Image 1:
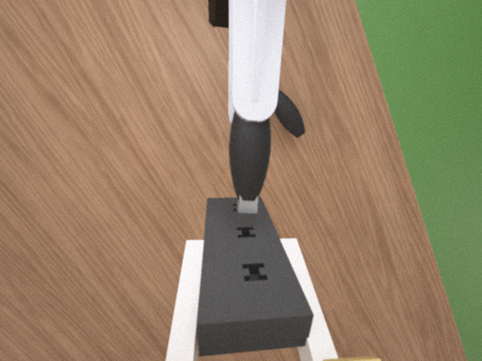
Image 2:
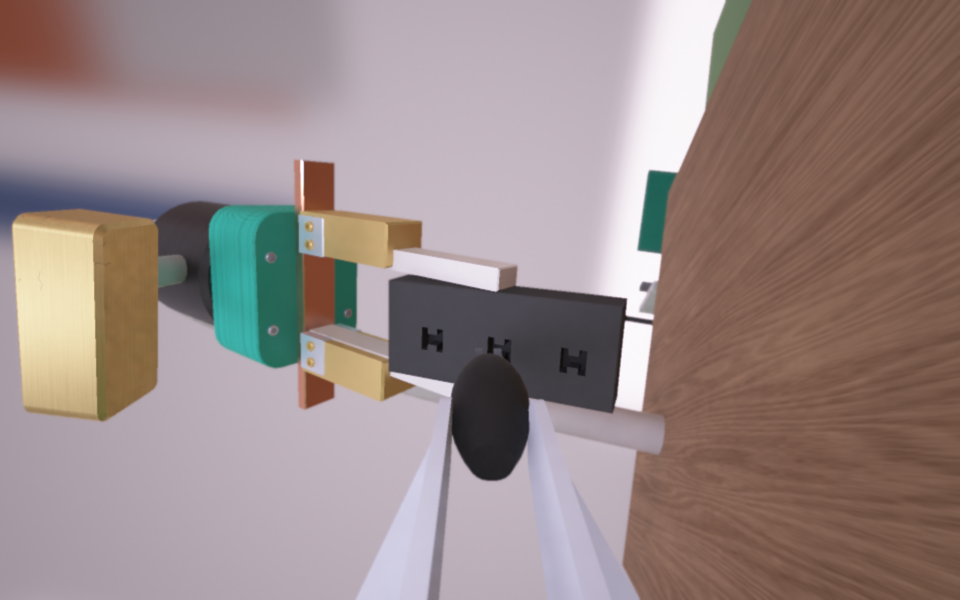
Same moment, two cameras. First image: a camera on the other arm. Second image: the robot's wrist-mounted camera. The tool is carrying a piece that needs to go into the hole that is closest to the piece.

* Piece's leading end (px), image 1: (246, 212)
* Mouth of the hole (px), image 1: (245, 232)
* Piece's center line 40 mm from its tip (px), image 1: (250, 129)
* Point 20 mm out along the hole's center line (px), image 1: (247, 196)
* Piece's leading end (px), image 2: (487, 359)
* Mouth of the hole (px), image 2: (499, 350)
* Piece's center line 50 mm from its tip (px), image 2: (490, 441)
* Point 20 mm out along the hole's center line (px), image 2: (478, 367)
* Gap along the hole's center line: 12 mm
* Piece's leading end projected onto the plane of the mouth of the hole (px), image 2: (498, 350)
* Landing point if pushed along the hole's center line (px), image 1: (245, 232)
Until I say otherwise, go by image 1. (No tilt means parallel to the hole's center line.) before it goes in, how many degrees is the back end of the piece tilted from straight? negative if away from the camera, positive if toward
-21.5°
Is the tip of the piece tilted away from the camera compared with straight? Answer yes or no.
no
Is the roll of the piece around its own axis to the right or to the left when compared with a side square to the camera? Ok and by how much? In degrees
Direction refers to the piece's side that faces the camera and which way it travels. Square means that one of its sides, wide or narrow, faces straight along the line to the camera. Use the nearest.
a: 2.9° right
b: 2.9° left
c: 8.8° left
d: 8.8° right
d
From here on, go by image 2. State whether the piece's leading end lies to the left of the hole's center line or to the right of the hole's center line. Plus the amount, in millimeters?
0 mm
